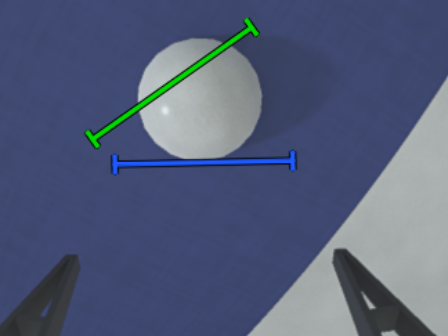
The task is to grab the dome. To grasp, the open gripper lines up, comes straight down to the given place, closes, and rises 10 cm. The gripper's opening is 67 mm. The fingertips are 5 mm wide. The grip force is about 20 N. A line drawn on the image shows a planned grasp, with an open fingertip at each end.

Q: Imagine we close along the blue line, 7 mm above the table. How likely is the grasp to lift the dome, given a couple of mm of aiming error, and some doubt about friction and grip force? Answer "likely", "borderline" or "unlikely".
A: unlikely
